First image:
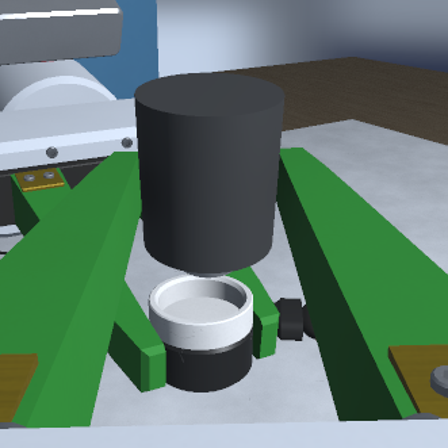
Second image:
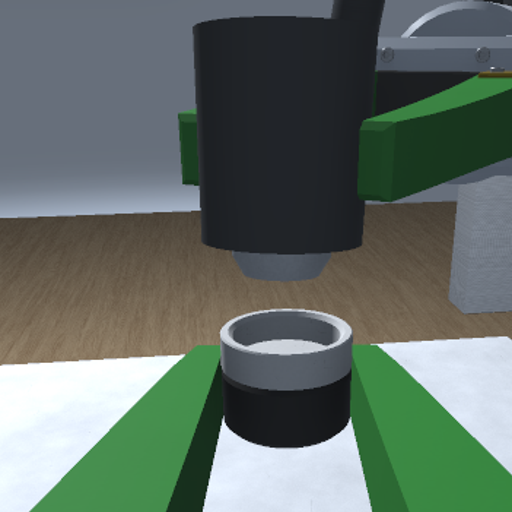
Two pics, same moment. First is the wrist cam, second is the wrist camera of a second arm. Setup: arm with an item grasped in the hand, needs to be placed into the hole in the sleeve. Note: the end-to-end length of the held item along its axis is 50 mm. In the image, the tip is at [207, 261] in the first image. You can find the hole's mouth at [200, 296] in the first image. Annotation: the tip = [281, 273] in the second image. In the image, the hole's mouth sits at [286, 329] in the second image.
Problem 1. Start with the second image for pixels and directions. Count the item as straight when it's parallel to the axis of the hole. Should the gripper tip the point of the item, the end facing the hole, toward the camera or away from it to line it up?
Away from it
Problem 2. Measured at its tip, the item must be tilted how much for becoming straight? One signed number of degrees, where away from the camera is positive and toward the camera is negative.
+5.3°
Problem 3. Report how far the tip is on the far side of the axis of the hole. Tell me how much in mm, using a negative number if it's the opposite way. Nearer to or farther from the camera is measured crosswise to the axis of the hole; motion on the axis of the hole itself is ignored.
3
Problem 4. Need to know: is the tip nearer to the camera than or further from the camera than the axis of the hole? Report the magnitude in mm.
Further, 3 mm
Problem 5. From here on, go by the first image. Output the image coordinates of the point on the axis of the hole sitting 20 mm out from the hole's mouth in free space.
[199, 235]
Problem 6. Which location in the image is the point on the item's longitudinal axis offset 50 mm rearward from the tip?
[209, 94]
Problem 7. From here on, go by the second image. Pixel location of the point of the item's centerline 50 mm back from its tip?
[285, 33]
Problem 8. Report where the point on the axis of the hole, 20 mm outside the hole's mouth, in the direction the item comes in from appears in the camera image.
[285, 245]
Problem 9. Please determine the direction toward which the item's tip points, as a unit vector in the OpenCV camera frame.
[-0.02, 0.94, 0.34]
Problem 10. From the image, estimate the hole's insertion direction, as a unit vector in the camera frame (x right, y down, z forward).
[0.01, 0.90, 0.43]
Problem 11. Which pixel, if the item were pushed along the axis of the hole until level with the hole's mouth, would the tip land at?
[281, 325]
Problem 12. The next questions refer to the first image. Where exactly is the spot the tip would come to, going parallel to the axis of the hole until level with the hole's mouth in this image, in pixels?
[208, 299]
